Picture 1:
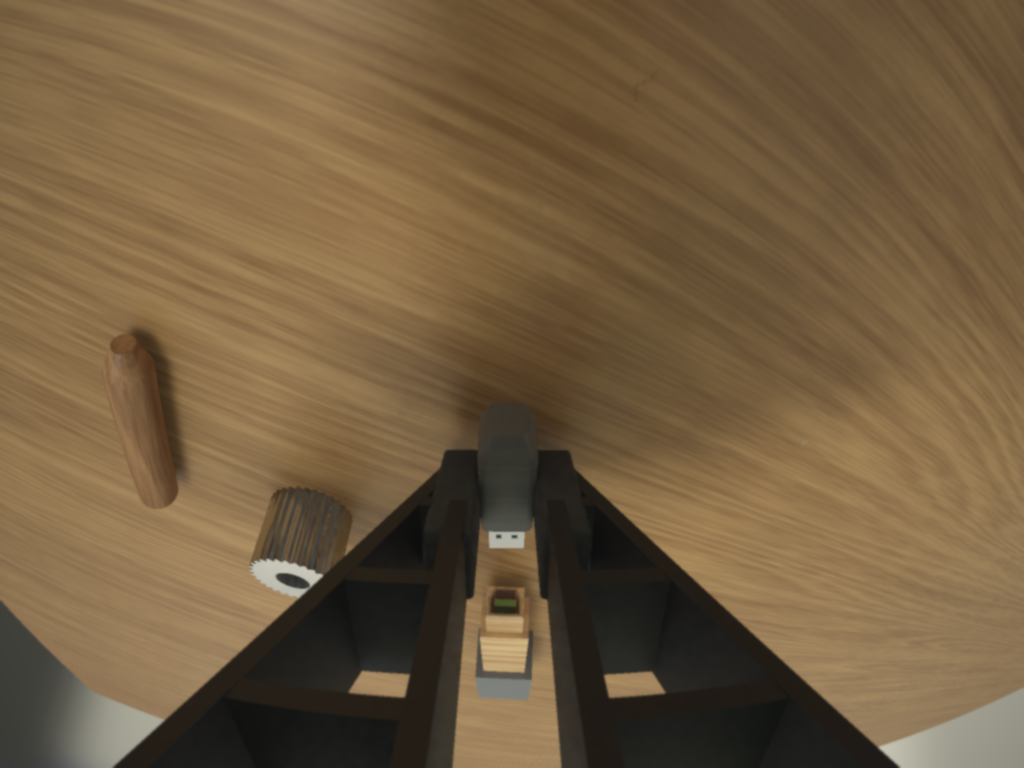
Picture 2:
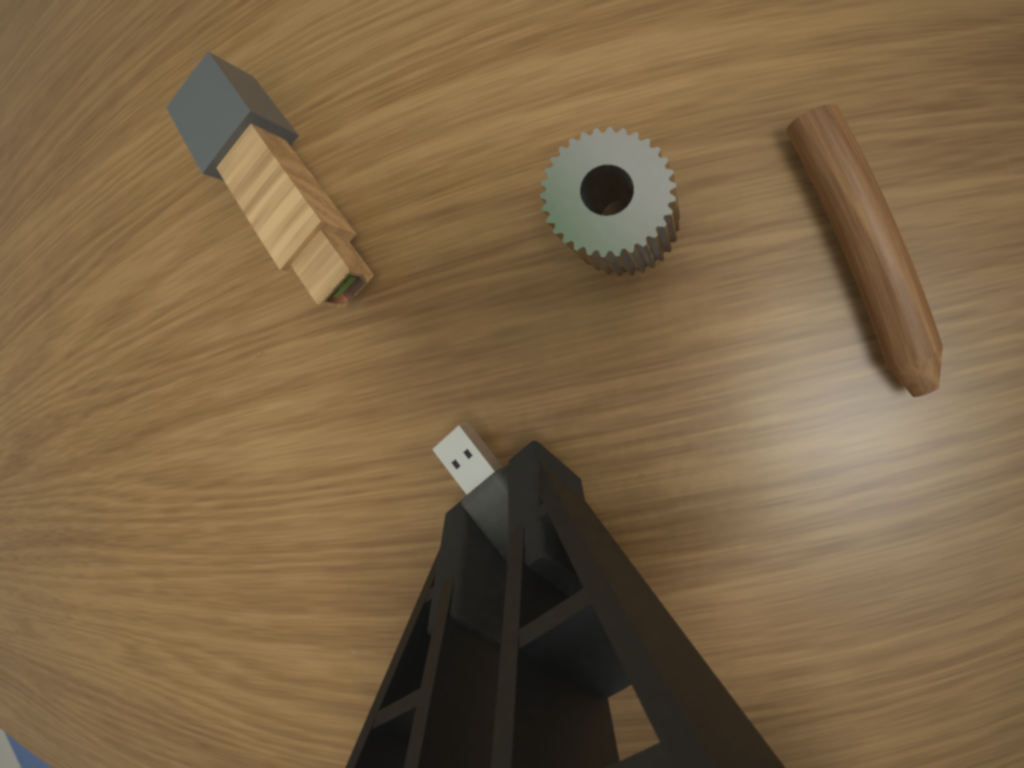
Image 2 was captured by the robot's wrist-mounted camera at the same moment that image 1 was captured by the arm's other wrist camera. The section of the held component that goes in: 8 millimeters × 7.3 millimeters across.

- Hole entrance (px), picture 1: (505, 601)
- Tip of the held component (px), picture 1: (506, 535)
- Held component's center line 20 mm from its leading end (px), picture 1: (507, 488)
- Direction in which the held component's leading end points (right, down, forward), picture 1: [-0.01, 0.70, 0.71]
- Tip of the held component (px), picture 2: (452, 434)
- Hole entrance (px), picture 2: (346, 290)
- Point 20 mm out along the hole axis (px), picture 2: (395, 356)
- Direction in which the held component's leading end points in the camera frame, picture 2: [-0.61, -0.77, 0.18]
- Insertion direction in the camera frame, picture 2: [-0.61, -0.77, 0.18]
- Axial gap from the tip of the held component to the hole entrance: 41.0 mm
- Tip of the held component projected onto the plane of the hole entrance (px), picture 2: (346, 290)
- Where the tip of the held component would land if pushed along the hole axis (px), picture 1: (505, 601)
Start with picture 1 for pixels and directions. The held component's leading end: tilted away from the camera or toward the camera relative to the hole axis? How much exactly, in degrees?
0°
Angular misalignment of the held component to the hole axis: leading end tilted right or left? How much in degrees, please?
0°
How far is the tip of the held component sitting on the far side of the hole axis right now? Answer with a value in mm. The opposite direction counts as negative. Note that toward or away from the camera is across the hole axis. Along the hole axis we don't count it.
0.2
